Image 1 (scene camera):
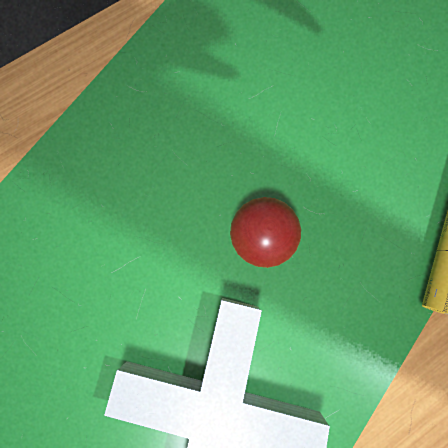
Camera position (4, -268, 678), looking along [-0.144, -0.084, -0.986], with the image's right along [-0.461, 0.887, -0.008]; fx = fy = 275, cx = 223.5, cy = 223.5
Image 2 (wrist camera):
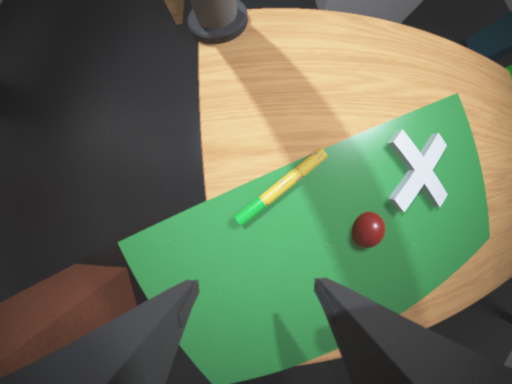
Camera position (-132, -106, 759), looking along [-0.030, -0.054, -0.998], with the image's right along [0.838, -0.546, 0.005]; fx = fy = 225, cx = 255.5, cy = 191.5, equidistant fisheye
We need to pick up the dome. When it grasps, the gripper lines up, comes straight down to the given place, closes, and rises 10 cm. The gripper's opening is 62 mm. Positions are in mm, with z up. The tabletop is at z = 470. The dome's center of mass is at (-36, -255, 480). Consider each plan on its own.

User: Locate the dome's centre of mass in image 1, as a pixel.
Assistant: (266, 230)

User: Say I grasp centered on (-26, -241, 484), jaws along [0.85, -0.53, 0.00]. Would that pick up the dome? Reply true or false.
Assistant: false

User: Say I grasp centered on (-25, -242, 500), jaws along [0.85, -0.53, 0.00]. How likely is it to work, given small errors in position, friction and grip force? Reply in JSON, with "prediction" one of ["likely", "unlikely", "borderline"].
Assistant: {"prediction": "unlikely"}
